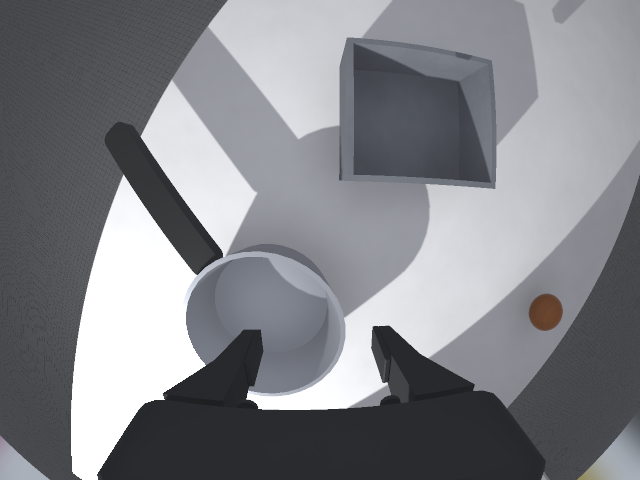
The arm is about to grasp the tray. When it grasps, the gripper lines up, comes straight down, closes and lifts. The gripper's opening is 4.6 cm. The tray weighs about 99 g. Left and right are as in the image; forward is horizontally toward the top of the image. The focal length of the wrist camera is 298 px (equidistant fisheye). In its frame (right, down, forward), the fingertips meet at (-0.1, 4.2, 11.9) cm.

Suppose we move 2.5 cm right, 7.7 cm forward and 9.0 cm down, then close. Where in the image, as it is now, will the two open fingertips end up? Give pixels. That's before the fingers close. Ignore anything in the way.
(317, 161) and (386, 161)

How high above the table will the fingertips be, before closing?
3.9 cm

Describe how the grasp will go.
It's held firmly, and lifts cleanly.

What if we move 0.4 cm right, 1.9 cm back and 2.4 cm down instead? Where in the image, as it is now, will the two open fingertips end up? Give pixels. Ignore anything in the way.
(280, 347) and (368, 344)

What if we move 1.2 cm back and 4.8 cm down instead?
(276, 315) and (355, 313)

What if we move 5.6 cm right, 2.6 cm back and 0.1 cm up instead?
(387, 386) and (474, 373)
